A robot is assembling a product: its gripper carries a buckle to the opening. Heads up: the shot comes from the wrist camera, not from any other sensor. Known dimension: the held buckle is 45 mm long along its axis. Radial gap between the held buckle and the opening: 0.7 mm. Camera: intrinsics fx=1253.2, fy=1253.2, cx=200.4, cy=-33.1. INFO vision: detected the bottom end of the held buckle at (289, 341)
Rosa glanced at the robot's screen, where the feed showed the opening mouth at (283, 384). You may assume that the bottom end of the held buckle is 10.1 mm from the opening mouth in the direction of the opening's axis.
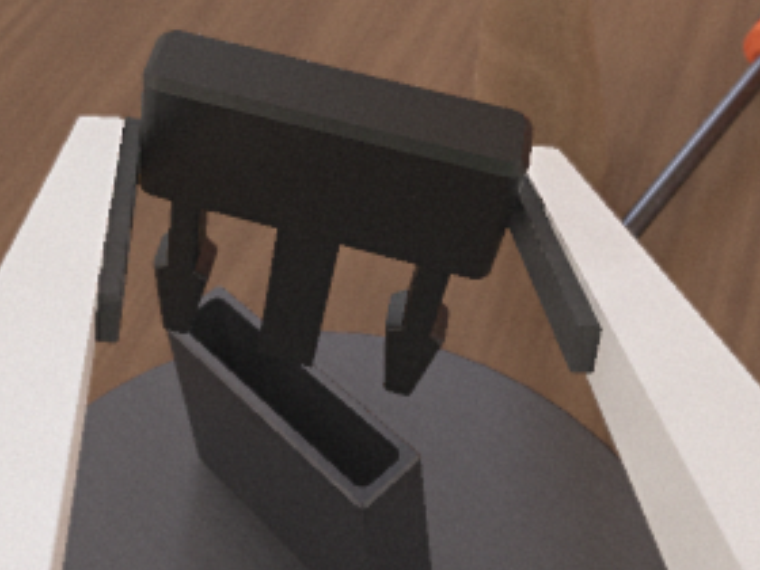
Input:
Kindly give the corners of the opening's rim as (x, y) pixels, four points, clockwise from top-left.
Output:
(177, 323), (217, 293), (405, 454), (362, 492)
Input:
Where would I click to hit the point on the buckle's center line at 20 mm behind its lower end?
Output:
(308, 243)
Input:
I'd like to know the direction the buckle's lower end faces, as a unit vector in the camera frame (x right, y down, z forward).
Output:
[-0.06, 0.74, 0.67]
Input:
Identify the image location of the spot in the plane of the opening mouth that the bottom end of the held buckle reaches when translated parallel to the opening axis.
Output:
(298, 395)
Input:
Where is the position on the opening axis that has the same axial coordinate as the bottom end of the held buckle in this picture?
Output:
(273, 331)
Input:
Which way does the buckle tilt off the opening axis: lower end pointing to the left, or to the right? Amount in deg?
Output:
Left, 11°
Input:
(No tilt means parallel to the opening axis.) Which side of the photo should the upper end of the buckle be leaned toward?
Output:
The left.
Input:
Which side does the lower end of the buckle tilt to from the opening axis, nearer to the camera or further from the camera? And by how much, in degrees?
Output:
Further, 10°
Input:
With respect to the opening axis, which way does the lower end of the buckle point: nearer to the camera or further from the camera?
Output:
Further
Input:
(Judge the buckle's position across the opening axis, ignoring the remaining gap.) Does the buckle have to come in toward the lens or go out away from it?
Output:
out
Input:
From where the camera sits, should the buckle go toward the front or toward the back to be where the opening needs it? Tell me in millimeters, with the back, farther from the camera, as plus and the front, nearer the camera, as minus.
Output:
+2 mm
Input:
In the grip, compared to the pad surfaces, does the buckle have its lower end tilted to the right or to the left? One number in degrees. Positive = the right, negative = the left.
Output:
0
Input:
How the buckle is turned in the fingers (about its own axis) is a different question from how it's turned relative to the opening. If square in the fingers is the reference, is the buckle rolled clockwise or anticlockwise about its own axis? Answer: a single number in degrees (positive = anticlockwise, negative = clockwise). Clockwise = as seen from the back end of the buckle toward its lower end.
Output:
-13
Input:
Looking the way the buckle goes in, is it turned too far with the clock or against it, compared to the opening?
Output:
Against it
